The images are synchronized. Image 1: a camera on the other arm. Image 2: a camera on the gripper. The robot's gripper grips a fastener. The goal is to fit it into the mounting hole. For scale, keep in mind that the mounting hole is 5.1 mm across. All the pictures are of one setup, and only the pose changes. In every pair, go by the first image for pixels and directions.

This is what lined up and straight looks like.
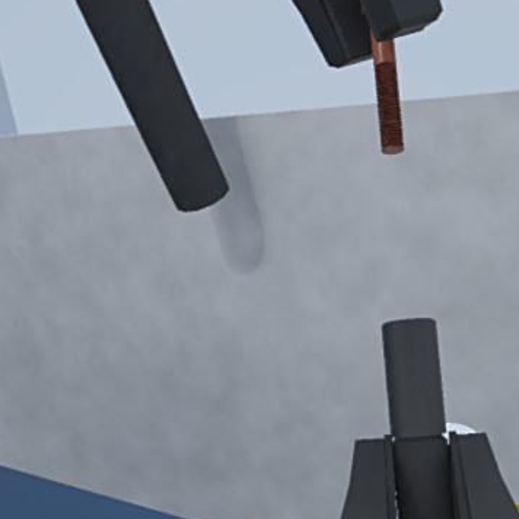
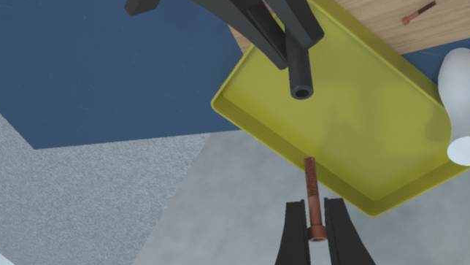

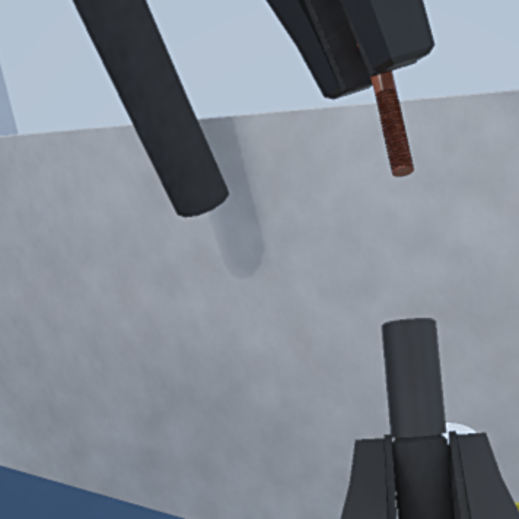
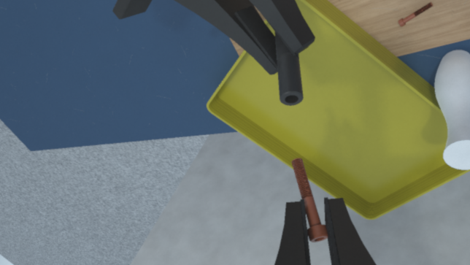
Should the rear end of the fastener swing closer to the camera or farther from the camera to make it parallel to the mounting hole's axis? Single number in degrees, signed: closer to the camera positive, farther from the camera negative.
7

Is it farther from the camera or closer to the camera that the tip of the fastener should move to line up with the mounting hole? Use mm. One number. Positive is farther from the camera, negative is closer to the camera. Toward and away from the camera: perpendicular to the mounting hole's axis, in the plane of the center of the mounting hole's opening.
-1

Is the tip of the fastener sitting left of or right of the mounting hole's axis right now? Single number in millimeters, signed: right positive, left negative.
1
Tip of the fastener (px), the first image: [403, 172]

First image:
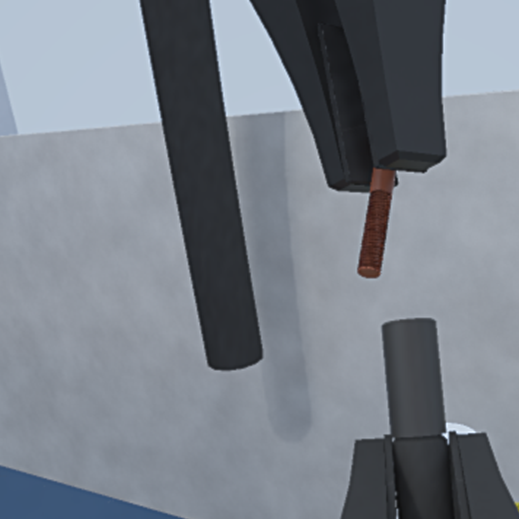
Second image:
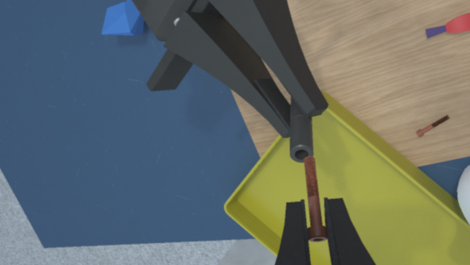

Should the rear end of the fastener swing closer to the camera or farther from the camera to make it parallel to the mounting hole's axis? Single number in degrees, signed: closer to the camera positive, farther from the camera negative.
16

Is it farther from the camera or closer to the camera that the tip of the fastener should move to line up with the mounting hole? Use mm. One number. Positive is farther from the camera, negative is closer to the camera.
1

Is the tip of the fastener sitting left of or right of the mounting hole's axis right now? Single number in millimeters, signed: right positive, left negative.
-6
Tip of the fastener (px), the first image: [368, 273]

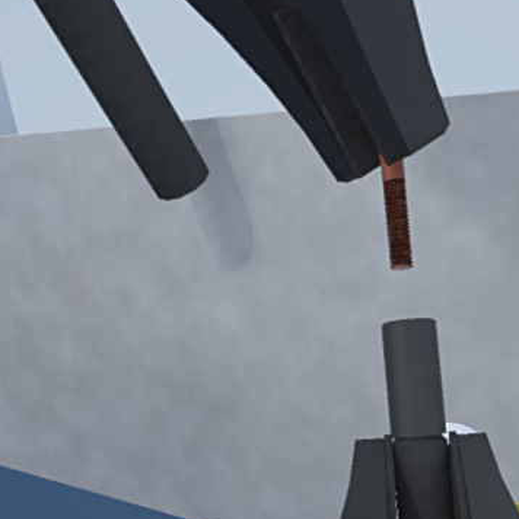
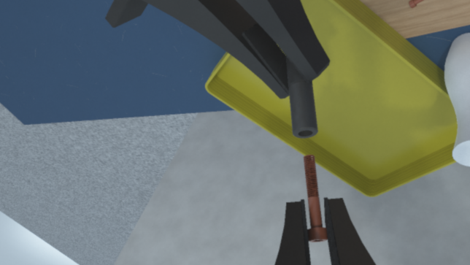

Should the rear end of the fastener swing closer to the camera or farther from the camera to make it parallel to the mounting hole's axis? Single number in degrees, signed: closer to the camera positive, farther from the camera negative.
0

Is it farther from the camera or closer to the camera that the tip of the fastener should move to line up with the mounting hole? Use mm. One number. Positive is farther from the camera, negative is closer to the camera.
0

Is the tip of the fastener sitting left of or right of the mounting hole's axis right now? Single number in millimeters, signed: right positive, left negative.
0
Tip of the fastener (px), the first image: [401, 268]

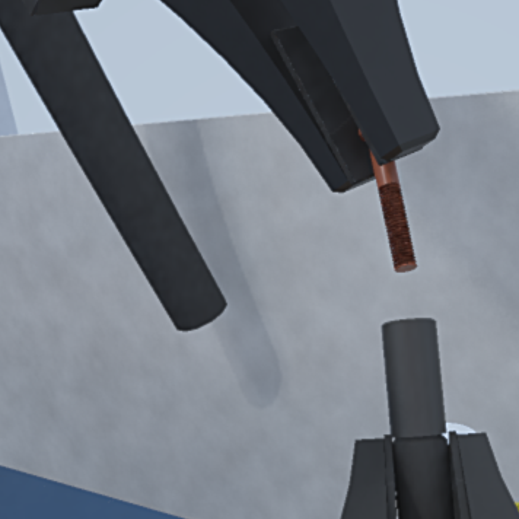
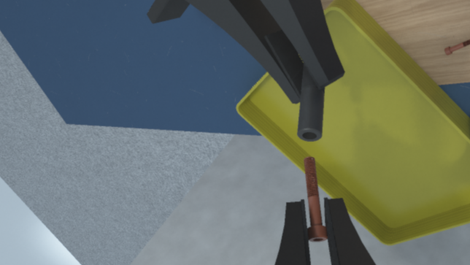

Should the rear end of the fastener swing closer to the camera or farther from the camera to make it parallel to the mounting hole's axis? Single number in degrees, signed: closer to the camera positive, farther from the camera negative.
7

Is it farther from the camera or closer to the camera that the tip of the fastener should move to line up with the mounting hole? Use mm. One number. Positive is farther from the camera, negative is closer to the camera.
-1

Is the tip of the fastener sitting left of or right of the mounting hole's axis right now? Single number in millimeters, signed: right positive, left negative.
0
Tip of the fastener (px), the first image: [406, 269]

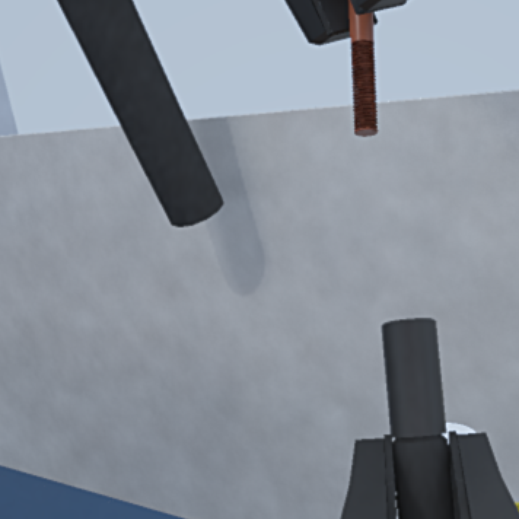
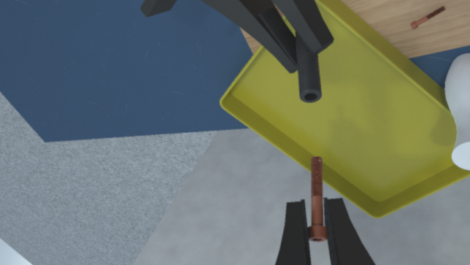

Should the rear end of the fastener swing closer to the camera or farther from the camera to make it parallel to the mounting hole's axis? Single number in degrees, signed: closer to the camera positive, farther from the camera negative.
-3

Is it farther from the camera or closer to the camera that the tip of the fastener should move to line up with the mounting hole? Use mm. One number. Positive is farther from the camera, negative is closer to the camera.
4

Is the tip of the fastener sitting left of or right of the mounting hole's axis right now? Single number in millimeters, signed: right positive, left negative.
-4
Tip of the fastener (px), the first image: [366, 133]
